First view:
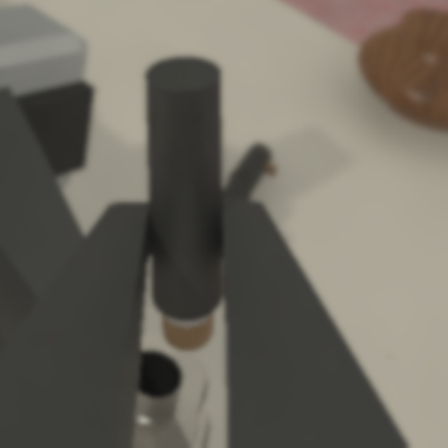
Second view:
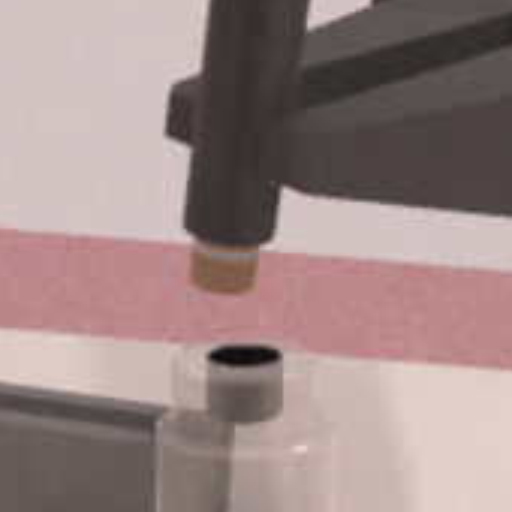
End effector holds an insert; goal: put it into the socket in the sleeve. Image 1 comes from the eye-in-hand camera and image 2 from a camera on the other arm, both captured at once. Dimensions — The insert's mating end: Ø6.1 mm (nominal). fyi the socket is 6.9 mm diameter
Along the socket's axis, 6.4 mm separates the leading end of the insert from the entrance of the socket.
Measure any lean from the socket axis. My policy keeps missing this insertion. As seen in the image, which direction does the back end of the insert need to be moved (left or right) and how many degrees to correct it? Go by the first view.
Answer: Right, 12 degrees

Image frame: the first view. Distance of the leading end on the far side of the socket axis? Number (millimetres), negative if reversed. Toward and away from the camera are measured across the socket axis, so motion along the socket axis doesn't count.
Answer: 0.5

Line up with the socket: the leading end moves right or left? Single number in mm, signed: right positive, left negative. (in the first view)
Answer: -2.8
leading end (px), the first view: (188, 332)
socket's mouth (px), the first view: (154, 373)
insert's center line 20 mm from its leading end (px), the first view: (185, 180)
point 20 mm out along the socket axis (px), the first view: (186, 229)
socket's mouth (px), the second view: (244, 355)
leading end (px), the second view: (221, 281)
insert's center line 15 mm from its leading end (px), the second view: (242, 125)
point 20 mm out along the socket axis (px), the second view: (243, 136)
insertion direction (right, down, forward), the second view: [0.00, 0.99, 0.13]
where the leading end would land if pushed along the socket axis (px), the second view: (222, 349)
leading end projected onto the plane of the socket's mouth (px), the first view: (177, 376)
